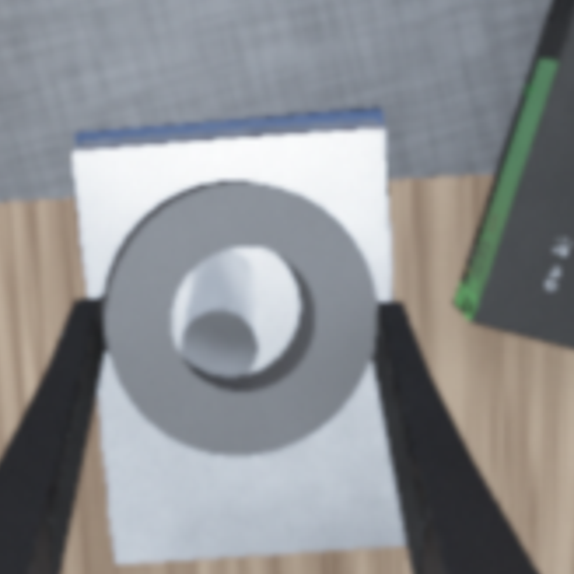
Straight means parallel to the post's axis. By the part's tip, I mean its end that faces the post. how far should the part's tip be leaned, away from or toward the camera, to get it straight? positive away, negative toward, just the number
-7.3°
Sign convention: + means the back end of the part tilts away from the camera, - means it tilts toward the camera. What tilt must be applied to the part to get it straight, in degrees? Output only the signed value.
+7.3
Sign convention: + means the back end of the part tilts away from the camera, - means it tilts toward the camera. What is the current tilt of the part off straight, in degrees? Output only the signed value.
-7.3
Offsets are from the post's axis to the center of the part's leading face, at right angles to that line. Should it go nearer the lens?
No
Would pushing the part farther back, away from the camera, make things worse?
No
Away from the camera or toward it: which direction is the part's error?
Toward the camera.
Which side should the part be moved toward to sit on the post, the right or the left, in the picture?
left
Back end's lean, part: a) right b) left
a
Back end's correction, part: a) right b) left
b
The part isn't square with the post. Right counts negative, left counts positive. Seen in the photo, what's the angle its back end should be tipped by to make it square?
10.2°
